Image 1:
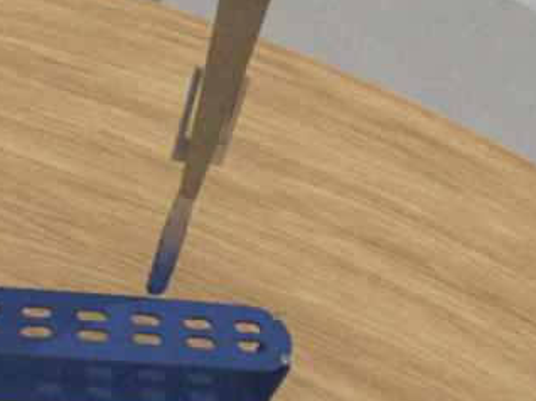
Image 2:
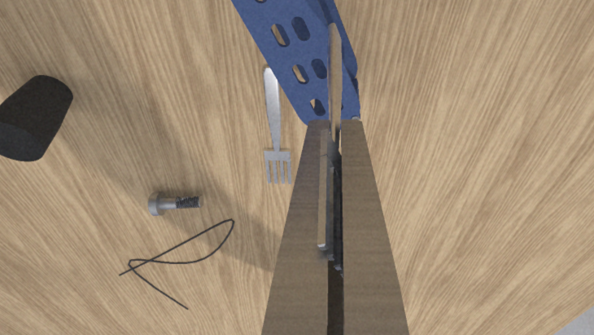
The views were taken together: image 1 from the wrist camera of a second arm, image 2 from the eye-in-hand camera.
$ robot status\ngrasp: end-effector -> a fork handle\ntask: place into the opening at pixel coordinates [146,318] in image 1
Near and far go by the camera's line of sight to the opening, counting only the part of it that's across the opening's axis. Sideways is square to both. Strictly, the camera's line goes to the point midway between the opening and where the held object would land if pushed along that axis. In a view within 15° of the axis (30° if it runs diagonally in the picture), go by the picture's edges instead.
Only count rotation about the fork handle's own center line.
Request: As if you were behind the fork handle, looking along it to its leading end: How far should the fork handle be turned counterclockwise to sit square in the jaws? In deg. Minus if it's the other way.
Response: -20
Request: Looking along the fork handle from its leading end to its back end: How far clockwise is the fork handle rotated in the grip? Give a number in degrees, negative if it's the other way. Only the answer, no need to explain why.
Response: 20
